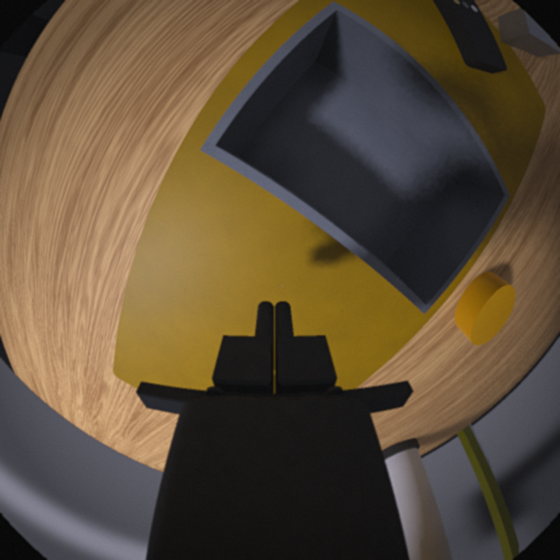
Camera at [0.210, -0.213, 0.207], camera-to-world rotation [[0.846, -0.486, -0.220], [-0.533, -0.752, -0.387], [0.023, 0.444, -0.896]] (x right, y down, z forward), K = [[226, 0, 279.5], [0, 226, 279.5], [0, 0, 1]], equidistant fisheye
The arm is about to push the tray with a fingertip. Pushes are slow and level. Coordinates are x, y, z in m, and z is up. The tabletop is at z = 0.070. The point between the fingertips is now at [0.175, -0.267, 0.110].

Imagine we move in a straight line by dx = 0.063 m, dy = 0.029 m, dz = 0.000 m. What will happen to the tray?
It slides along with almost no turn.
